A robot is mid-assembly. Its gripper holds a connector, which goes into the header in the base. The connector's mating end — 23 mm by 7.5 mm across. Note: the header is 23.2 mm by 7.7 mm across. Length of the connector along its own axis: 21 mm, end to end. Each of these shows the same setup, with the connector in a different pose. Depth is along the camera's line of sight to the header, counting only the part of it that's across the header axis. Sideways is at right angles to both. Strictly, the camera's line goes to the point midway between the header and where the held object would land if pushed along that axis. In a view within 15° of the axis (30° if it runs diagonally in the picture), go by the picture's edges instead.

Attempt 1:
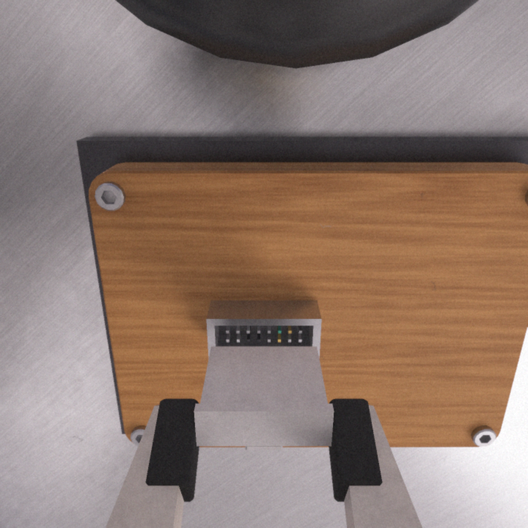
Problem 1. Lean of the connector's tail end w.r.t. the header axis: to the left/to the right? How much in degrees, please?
0°

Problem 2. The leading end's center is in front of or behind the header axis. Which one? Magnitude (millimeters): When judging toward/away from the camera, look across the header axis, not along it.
0.0 mm

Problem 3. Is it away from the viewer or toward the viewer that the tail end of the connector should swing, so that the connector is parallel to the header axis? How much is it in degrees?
0°

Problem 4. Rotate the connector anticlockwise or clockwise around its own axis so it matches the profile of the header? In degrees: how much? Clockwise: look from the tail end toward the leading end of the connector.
0°
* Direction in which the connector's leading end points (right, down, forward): [0.00, -0.39, 0.92]

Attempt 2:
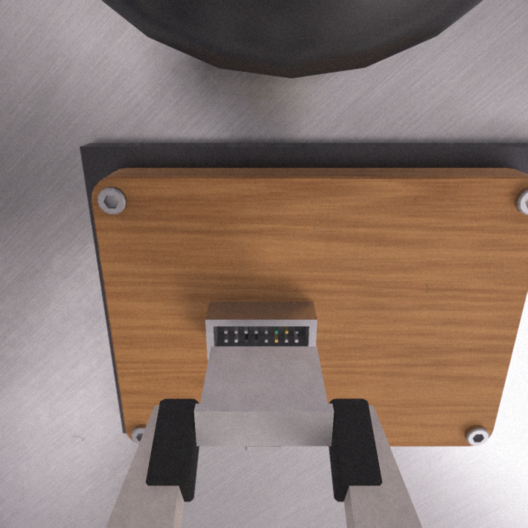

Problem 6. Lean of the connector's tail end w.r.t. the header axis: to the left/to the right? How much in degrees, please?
0°

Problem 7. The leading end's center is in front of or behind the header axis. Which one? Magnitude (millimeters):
In front, 1.7 mm

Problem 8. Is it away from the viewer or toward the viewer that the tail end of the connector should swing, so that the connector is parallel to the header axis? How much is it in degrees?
0°

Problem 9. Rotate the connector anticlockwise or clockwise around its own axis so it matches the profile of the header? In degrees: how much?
0°
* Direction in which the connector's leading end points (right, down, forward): [0.00, -0.39, 0.92]

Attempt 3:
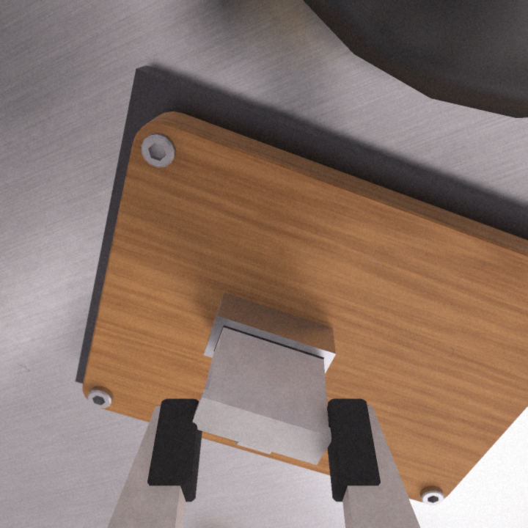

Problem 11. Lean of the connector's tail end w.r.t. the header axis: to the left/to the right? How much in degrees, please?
0°

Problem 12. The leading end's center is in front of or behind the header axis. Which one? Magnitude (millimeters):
Behind, 0.1 mm

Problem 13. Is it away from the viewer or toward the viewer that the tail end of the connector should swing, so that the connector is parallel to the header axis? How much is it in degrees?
0°

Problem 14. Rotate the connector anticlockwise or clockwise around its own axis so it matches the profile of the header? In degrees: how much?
0°
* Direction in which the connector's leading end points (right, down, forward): [0.07, -0.48, 0.88]

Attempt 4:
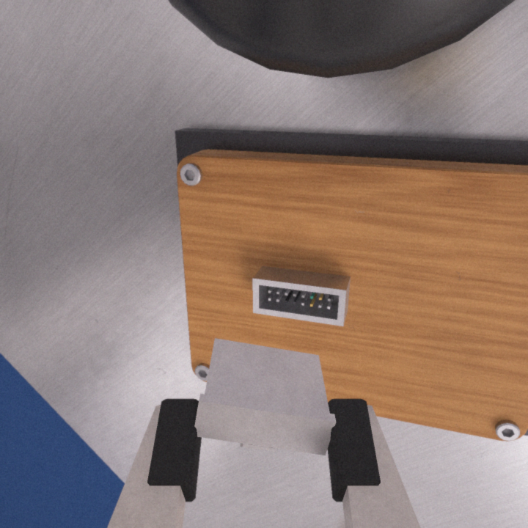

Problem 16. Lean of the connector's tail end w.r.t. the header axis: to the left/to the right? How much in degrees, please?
Right, 15°

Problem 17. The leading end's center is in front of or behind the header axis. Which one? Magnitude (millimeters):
In front, 1.9 mm

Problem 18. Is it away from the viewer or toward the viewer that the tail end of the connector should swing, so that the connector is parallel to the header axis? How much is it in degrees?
Away, 7°

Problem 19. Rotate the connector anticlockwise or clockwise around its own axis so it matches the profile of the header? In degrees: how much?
Anticlockwise, 11°
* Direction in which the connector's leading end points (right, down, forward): [0.00, -0.39, 0.92]

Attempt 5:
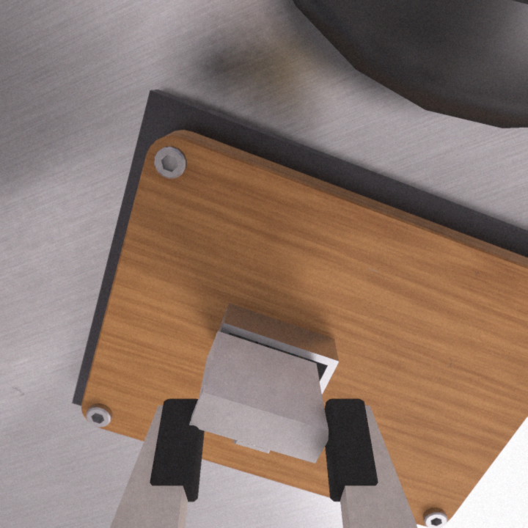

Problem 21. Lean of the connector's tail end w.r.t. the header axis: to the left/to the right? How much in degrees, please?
Right, 2°

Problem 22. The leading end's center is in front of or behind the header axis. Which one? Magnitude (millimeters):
In front, 0.9 mm

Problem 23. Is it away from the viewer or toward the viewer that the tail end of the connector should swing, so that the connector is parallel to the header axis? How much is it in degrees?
Toward, 1°

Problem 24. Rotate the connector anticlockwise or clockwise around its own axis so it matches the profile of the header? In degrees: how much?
Anticlockwise, 1°
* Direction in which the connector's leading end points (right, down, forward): [0.00, -0.39, 0.92]
